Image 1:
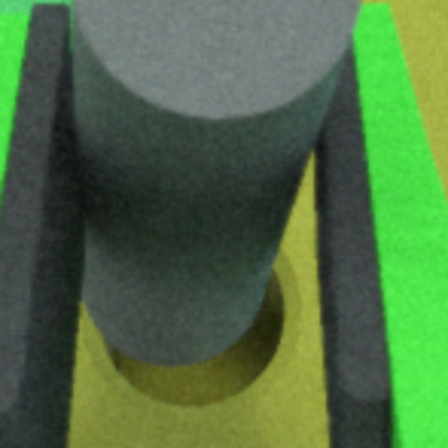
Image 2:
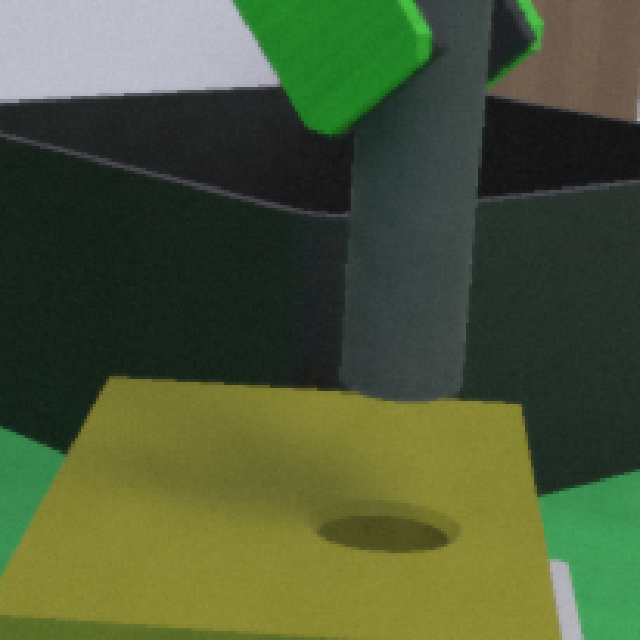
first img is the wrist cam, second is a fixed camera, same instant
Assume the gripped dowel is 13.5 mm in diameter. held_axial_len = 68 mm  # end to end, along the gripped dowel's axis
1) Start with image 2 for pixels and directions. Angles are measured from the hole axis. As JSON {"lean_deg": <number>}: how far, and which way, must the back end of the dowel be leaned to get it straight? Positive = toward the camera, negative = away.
{"lean_deg": -5}

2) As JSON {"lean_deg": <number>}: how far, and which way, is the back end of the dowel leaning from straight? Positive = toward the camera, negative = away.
{"lean_deg": 5}

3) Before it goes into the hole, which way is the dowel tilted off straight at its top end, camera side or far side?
Camera side

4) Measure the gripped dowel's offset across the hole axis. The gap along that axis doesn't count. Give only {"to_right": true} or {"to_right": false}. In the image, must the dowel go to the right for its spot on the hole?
{"to_right": false}

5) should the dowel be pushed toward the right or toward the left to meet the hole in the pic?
toward the left

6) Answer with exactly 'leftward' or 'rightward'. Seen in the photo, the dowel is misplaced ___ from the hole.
rightward
